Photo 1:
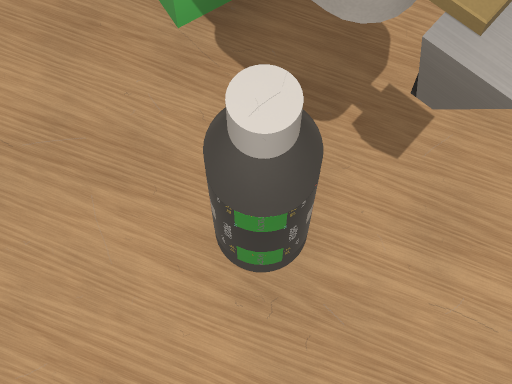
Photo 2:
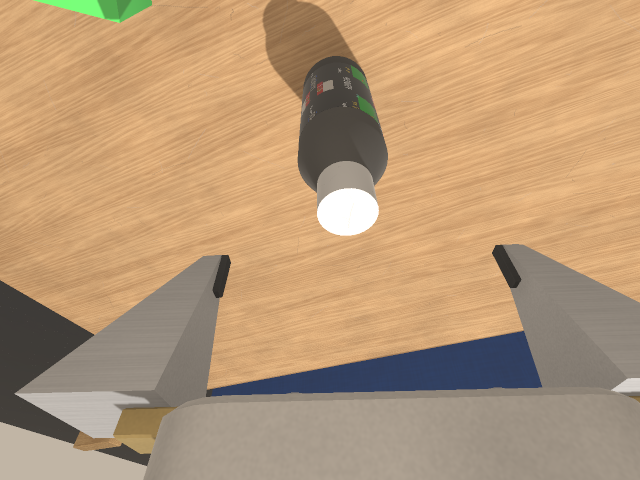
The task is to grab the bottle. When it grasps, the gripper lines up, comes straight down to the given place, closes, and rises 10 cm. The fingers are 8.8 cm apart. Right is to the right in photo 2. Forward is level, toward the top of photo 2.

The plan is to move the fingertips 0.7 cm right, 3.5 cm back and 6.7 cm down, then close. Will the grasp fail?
Yes.
